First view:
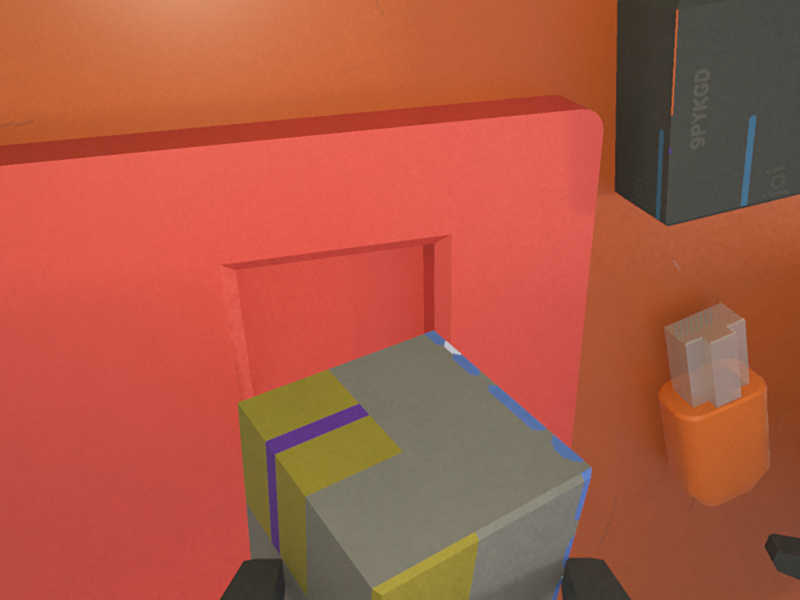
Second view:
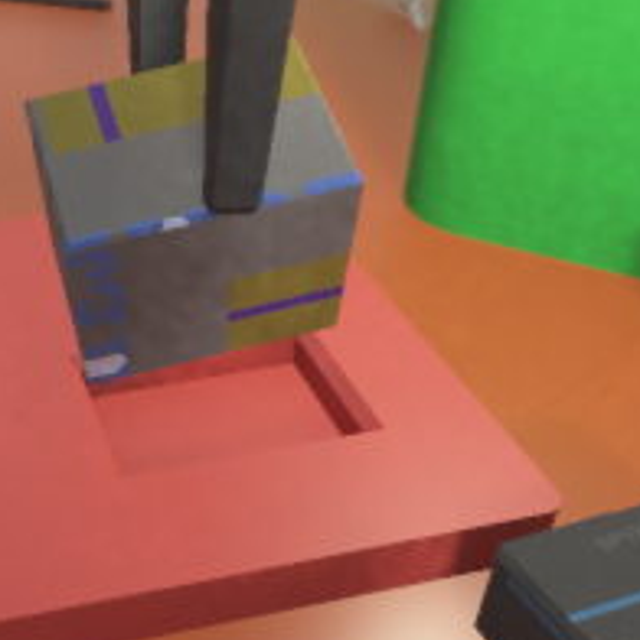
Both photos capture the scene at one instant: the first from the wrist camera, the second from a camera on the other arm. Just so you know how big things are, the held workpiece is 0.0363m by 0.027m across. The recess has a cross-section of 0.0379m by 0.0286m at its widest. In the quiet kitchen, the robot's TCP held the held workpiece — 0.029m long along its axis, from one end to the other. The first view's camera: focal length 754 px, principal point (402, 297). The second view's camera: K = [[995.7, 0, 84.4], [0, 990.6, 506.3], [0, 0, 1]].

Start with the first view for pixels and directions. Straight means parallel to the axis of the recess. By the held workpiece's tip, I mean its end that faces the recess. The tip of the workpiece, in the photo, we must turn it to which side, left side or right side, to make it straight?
right
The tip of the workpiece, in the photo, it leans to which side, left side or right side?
left
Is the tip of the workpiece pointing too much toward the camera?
Yes
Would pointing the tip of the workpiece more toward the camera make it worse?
Yes
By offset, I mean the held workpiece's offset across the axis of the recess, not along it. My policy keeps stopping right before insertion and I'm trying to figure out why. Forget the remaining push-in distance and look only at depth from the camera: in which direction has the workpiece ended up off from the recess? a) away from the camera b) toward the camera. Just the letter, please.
a
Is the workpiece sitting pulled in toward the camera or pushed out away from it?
Pushed out away from the camera, 2.2 mm.
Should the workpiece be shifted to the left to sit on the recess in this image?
No
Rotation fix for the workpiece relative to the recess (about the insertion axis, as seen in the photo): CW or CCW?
CCW
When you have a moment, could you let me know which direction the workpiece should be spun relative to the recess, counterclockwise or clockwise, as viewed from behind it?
Counterclockwise
